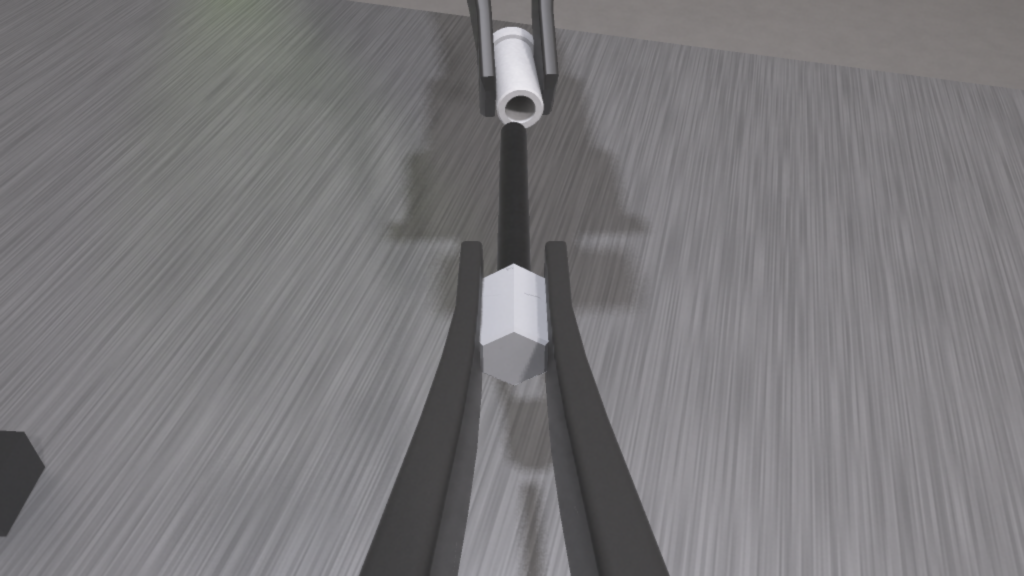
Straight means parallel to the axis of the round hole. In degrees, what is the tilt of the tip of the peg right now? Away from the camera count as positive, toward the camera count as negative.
+6°

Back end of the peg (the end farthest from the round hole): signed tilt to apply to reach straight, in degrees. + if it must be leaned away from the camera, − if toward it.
6°

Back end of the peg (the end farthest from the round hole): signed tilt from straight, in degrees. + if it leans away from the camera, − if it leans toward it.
-6°

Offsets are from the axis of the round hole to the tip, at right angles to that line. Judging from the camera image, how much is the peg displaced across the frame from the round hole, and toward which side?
2.2 mm toward the left

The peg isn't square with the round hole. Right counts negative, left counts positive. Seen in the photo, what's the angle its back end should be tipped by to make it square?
-4°

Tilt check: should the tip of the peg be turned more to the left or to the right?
left

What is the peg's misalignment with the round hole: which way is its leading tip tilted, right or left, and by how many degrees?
Right, 4 degrees

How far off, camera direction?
2.5 mm too far from the camera.

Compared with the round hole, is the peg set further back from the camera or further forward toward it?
Further back

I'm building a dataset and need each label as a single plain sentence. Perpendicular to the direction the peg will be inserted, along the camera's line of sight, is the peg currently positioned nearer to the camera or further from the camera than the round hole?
It is positioned further from the camera.
